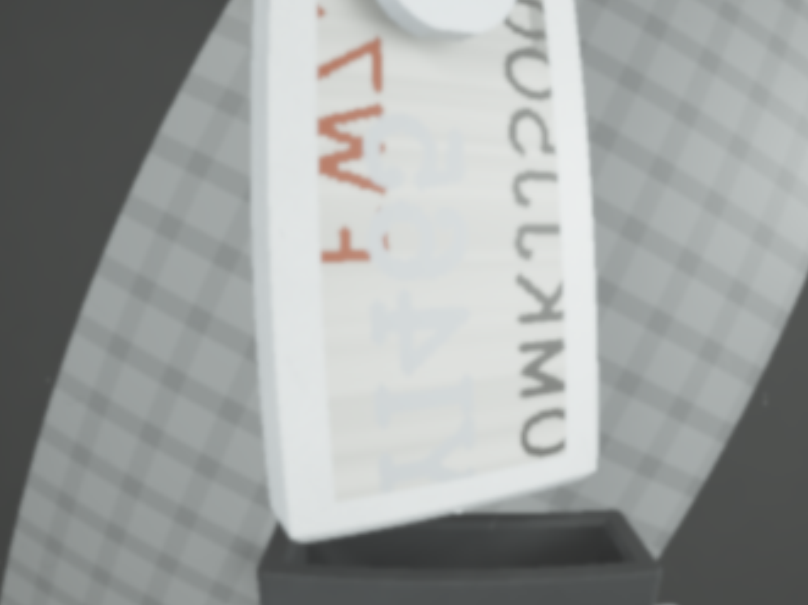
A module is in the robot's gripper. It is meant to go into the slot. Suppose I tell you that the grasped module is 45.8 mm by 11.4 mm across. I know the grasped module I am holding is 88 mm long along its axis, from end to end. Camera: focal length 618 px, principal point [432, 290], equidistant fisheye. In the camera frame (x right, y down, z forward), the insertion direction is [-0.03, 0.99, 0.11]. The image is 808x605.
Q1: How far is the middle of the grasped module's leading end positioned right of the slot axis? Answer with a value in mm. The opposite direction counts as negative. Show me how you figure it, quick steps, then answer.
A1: Leading end at [443, 501], slot at [460, 543]
Gap along the axis ≈ 7.1 mm
Pushed straight in, it lands at [441, 545]
Its miss has a component of 18.8 px left
Scale that way ≈ 6.97 px/mm
Offset = 18.8 / 6.97 = 2.7 mm
=> -2.7
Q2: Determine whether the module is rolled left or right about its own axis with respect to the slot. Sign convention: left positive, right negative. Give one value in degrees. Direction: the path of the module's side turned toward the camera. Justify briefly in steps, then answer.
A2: Across its leading end, its midline runs from [293, 530] to [564, 472]
Matched to the slot, that would run from [290, 505] to [592, 489]
So it's rolled about 25° right
=> -25
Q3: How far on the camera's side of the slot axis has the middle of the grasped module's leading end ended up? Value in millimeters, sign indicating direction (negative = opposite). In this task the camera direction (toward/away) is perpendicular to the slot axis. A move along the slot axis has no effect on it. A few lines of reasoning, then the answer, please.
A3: Leading end at [443, 501], slot at [460, 543]
Gap along the axis ≈ 7.1 mm
Pushed straight in, it lands at [441, 545]
Its miss has a component of 2.7 px closer to the camera
Scale that way ≈ 3.35 px/mm
Offset = 2.7 / 3.35 = 0.8 mm
=> 0.8
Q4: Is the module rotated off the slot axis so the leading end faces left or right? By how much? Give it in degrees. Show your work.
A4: Leading end at [443, 501]
50 mm back along its center line: [428, 137]
If it were straight, that would be at [457, 131]
The difference has a component of 30.0 px left
At about 7.62 px/mm, that's 30.0 / 7.62 = 3.9 mm
Its tail end leans asin(3.9 / 50) = 4° that way, so its leading end points right
=> right, 4°
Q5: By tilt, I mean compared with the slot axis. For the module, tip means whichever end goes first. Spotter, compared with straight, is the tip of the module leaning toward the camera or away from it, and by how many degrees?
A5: Toward the camera, 5°
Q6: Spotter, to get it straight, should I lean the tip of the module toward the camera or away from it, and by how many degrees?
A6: Away from the camera, 5°
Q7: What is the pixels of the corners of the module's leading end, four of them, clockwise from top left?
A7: [285, 518], [548, 466], [582, 478], [301, 542]
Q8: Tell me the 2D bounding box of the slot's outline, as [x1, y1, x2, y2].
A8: [290, 518, 628, 559]
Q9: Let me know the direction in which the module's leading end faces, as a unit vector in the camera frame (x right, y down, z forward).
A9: [0.04, 1.00, 0.02]
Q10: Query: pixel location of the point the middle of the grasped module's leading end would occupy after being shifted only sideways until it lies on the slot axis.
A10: [462, 500]
